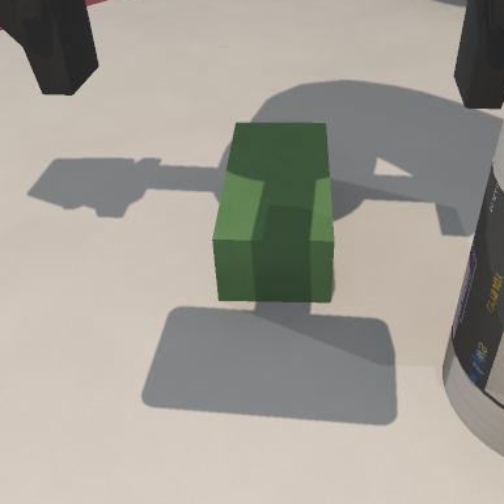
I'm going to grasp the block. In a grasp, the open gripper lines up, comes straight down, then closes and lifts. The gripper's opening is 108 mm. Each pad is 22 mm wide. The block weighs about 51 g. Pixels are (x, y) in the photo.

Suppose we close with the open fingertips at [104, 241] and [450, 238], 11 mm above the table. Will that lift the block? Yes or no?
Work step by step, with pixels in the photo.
Way in: clear.
The fingers overlap it by 13 mm from their tips.
Width at the pads: 34 mm
Once gripped, the pads press on it head-on.
Weight: about 51 g
Center of mass: [277, 202], 19 mm horizontally from the middle of where it's gripped
The pads can hold that.
Answer: Yes
